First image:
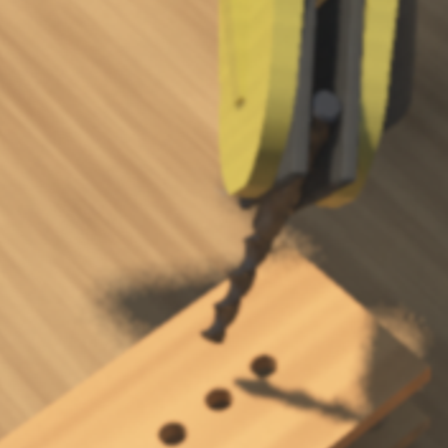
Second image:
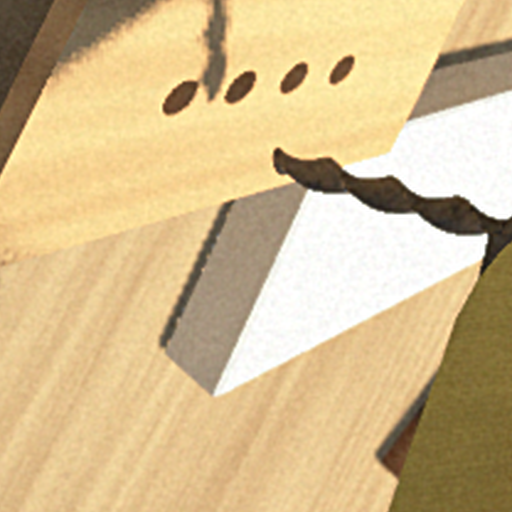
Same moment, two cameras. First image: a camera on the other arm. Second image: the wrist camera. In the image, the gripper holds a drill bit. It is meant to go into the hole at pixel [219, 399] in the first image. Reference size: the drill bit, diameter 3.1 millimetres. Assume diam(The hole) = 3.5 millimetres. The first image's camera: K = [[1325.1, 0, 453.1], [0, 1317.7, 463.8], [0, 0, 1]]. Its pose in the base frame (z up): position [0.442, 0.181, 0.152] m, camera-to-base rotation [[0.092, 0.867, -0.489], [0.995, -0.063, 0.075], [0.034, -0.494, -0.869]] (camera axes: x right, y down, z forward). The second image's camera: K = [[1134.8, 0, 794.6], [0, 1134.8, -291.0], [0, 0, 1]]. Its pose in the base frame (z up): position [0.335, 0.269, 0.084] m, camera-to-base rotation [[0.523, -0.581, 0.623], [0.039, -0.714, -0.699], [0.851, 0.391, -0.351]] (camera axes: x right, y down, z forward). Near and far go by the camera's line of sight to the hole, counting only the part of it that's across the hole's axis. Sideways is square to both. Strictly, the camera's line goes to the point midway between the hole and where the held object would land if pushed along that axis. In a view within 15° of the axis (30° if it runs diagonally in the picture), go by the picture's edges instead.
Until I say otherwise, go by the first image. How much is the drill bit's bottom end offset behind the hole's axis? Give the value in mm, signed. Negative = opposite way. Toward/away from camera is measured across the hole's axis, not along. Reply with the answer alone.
+3
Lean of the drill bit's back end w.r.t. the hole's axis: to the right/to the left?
Right
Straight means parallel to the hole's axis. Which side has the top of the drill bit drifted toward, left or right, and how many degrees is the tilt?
Right, 16°
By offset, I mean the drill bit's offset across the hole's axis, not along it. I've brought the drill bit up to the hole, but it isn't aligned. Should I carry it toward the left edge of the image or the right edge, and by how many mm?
The left edge, 1 mm
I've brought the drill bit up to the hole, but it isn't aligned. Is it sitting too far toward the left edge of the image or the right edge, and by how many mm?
The right edge, 1 mm
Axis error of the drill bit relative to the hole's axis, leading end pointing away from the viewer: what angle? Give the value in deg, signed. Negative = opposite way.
+14
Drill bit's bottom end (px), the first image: (211, 337)
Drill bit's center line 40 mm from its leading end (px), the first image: (301, 155)
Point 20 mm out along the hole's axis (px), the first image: (196, 300)
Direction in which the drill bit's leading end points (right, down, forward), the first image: [-0.36, 0.33, 0.87]
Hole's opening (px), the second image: (241, 87)
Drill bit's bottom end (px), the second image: (279, 161)
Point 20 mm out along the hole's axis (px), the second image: (394, 201)
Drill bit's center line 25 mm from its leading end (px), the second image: (494, 226)
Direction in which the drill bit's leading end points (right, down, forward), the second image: [-0.90, -0.04, 0.44]
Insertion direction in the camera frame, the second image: [-0.85, -0.39, 0.35]
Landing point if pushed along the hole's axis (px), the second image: (214, 111)
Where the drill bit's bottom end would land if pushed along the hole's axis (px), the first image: (220, 378)
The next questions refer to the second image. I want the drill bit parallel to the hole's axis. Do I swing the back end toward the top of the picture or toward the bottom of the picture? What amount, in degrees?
Down, 13 deg
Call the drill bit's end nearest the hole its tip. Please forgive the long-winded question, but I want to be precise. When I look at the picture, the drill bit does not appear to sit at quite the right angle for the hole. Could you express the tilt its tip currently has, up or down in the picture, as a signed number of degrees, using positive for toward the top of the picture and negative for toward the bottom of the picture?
-13°
